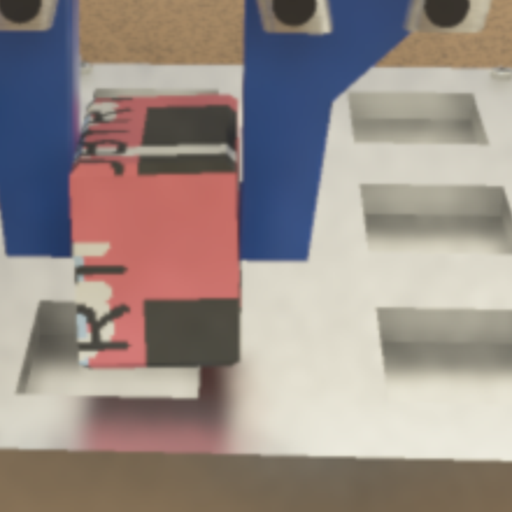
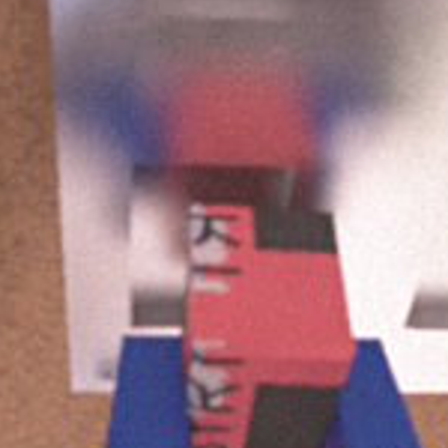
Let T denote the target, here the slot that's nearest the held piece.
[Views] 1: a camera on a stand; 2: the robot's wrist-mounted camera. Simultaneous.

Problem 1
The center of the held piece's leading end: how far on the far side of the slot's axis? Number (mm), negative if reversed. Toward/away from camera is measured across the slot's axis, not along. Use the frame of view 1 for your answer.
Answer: -2

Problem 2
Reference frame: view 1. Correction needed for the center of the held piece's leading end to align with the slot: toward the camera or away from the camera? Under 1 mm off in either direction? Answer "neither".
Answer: Away

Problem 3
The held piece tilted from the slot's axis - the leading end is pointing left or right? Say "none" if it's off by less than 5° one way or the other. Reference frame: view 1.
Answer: none

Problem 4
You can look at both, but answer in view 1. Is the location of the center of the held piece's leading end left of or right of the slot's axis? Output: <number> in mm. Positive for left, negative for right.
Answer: -6

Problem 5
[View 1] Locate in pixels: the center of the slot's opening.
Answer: (114, 346)

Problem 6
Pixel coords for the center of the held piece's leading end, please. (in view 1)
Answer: (164, 324)

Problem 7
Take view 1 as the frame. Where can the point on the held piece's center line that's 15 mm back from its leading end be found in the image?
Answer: (160, 196)

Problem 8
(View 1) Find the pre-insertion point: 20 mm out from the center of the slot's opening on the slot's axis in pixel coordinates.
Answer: (114, 175)

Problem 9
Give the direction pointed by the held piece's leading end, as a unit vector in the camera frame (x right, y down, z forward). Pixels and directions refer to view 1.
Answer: [0.05, 0.92, 0.39]

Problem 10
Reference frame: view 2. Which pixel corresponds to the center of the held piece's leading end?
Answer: (250, 280)

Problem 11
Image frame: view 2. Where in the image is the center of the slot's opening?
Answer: (205, 253)

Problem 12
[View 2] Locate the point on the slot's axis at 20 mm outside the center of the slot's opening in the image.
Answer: (216, 374)

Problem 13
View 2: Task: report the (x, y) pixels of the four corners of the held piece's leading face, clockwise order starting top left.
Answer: (199, 205), (323, 212), (293, 343), (187, 339)

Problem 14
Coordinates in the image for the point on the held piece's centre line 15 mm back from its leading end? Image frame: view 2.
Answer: (256, 372)

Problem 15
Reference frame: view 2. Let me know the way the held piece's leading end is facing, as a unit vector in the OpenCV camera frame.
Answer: [0.04, -0.81, 0.58]

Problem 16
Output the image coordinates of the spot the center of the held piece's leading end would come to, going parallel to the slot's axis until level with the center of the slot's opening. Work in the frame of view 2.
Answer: (248, 262)

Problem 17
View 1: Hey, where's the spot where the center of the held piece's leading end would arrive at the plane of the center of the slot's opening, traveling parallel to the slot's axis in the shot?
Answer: (164, 352)
